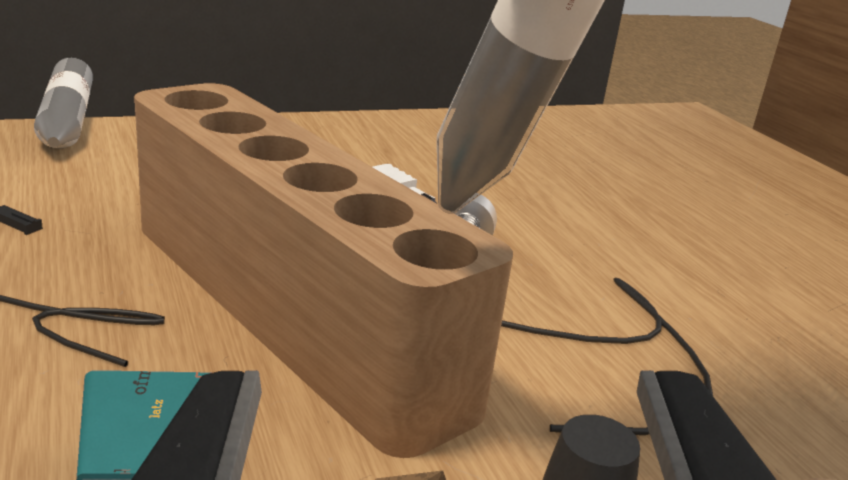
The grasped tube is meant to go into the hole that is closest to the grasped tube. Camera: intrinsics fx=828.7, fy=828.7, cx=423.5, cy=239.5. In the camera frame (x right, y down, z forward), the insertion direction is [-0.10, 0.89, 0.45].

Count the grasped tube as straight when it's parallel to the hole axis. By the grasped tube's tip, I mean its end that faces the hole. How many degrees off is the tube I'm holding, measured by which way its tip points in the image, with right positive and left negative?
-16°
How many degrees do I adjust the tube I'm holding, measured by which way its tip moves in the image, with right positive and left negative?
16°
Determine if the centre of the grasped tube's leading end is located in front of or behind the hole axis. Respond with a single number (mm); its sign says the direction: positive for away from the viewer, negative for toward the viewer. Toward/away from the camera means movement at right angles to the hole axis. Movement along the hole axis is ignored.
-5
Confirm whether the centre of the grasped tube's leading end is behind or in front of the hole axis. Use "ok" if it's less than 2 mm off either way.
in front
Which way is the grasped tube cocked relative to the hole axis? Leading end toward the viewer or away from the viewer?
away
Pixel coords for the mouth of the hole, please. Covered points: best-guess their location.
(435, 248)
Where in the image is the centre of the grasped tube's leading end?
(447, 207)
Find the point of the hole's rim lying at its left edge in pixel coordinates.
(392, 243)
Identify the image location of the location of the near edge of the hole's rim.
(432, 268)
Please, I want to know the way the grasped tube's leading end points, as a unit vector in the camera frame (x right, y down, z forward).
[-0.35, 0.72, 0.59]
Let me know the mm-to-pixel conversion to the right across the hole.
2.8
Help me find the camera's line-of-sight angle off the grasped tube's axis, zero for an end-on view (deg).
56°
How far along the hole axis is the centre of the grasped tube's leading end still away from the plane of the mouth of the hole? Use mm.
18 mm
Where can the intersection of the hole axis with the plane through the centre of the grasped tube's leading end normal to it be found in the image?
(441, 201)
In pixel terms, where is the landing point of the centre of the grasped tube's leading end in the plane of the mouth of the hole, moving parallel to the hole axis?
(441, 255)
